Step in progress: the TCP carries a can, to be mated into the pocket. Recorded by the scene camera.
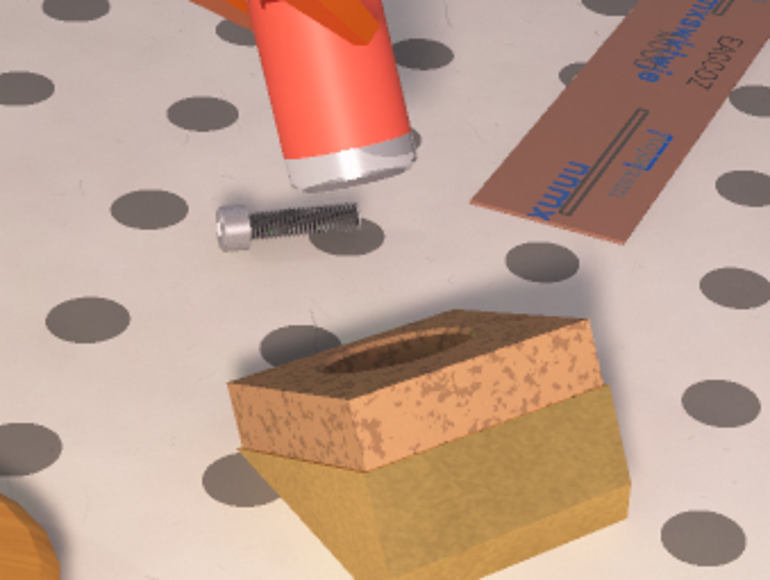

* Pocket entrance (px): (396, 349)
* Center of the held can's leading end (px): (356, 179)
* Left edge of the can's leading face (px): (300, 192)
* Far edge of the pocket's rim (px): (393, 337)
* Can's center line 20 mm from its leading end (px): (336, 97)
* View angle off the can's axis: 84°
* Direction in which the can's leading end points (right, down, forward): [0.19, 0.97, 0.17]
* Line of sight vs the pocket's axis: 80°
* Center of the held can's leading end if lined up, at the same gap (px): (356, 179)
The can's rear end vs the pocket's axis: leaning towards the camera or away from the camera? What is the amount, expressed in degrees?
0°
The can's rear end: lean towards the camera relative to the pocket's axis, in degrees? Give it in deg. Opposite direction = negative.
0
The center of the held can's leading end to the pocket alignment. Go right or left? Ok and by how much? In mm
0 mm
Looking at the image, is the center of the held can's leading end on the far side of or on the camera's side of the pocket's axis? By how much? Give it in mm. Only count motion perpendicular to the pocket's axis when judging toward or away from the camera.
Hard to tell from this view: probably between 6 mm to the camera's side and 7 mm to the far side. I'd look again from closer, or from another side.
